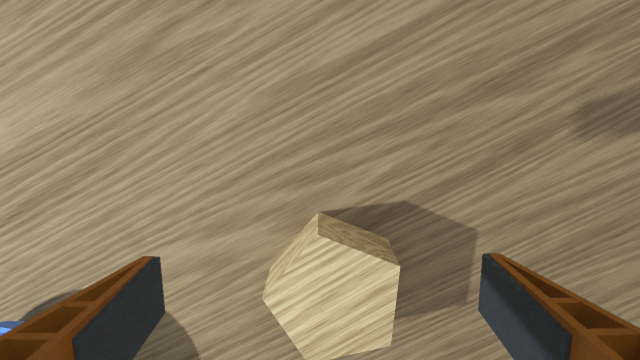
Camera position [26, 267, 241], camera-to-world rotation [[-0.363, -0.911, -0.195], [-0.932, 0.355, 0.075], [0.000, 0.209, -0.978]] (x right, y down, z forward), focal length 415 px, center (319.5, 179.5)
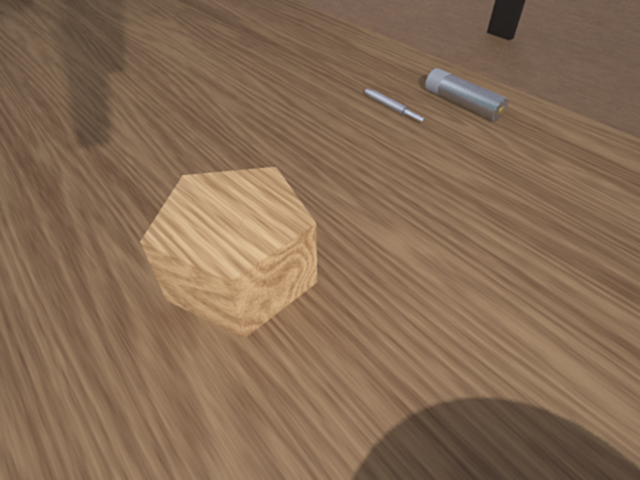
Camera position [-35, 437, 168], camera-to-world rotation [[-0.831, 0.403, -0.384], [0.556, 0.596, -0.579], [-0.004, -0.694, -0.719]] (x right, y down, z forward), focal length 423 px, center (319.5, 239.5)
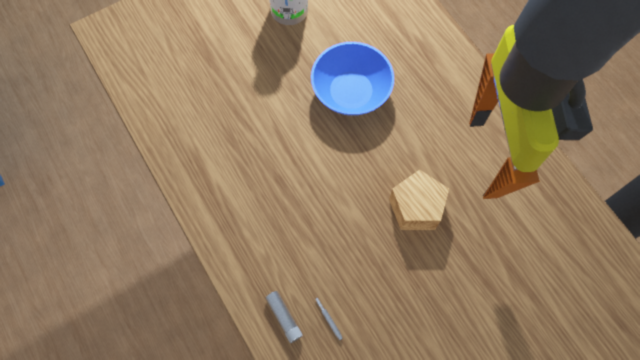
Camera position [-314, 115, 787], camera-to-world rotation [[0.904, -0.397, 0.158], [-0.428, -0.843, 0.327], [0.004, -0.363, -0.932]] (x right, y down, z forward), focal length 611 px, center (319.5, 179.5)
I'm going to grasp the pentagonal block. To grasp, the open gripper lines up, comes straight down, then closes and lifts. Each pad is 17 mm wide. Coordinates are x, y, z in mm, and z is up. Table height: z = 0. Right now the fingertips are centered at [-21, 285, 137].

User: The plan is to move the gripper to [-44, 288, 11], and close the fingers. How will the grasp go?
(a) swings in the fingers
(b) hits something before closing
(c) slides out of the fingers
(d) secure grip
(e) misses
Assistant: c

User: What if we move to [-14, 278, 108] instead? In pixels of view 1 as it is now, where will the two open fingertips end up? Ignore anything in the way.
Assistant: [205, 219] and [462, 217]

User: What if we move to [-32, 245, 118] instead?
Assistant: [315, 245] and [588, 242]

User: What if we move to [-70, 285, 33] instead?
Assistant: [273, 274] and [432, 273]
